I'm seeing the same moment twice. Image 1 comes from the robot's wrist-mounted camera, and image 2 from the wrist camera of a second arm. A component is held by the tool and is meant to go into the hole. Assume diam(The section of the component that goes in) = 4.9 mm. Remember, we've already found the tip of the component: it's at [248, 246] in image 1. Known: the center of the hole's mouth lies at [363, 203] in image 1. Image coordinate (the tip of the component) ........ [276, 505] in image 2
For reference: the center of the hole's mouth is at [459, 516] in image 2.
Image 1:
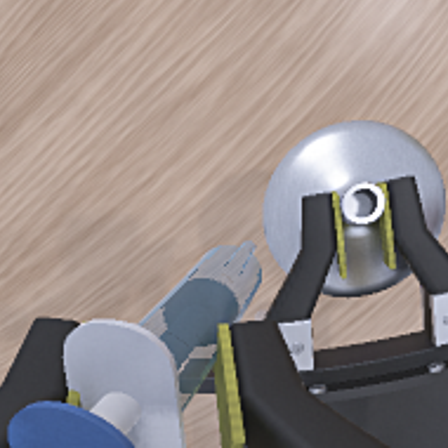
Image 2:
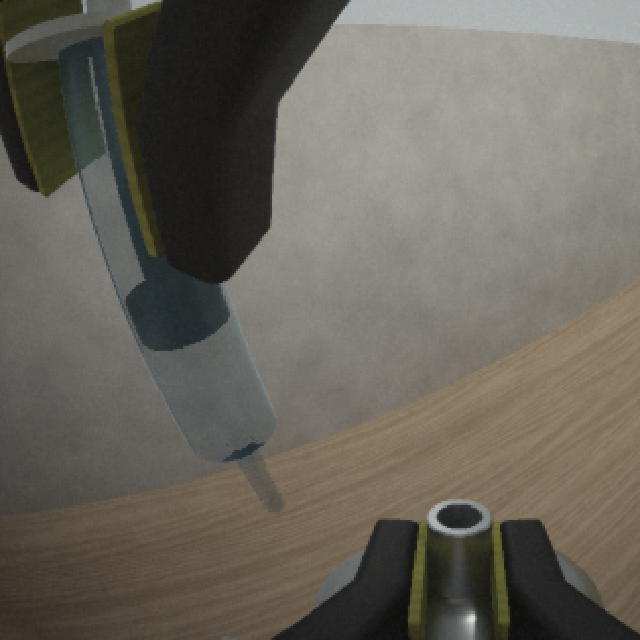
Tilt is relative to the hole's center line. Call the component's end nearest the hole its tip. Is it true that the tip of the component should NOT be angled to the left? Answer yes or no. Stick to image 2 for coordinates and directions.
no
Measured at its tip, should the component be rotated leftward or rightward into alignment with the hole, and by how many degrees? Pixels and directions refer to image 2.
Leftward, 12°
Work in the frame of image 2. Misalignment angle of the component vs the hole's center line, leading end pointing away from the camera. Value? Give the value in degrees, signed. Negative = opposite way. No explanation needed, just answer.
17
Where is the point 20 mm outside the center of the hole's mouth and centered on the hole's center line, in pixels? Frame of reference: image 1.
[370, 198]
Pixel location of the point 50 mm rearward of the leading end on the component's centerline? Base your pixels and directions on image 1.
[191, 325]
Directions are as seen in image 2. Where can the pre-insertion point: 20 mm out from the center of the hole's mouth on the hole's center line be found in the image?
[459, 431]
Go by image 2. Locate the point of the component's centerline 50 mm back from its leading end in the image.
[162, 264]
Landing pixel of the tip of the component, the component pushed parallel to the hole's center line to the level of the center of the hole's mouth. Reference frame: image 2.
[279, 523]
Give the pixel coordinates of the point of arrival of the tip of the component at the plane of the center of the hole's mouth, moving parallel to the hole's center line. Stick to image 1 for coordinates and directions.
[250, 246]
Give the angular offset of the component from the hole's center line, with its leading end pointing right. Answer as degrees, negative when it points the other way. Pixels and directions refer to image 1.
8
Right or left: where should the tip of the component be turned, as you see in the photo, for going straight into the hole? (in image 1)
left
